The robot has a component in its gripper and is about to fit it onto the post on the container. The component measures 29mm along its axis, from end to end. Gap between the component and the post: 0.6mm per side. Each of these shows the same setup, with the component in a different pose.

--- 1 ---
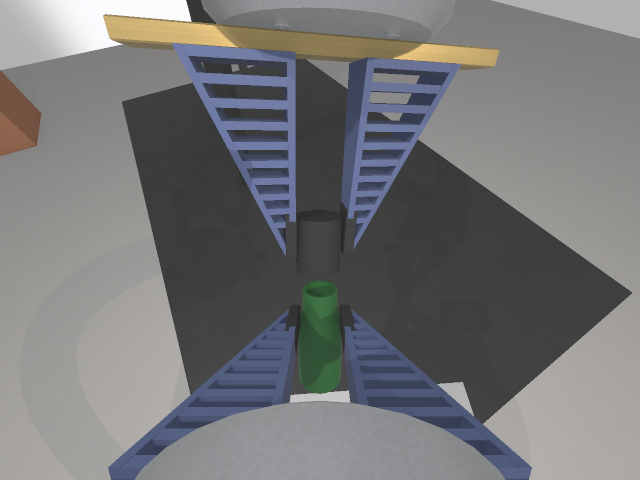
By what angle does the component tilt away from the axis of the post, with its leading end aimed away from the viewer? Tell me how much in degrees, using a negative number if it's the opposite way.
0
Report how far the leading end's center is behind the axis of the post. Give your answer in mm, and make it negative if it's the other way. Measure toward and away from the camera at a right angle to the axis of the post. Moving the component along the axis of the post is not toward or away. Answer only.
4
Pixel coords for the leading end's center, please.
[318, 267]
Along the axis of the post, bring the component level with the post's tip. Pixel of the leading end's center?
[318, 284]
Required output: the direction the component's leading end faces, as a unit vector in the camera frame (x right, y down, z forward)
[0.00, 0.94, 0.34]

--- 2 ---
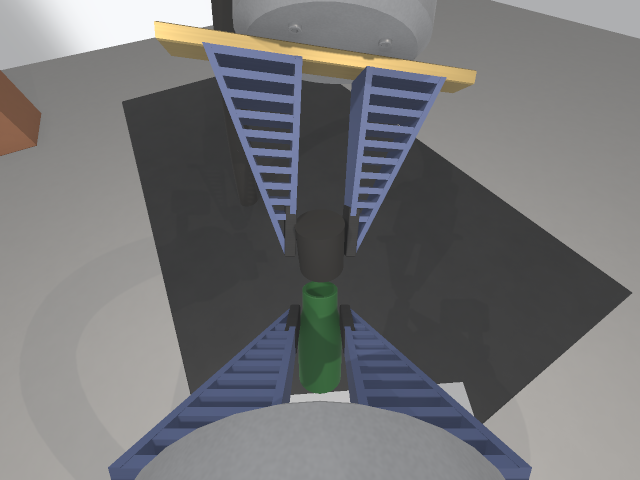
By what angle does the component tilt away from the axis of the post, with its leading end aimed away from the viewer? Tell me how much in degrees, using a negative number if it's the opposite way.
21
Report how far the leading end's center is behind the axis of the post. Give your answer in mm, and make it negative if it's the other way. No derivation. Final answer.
5
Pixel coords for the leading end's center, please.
[321, 265]
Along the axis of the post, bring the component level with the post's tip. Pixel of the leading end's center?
[321, 283]
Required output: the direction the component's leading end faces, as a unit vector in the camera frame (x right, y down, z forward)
[0.04, 0.75, 0.66]
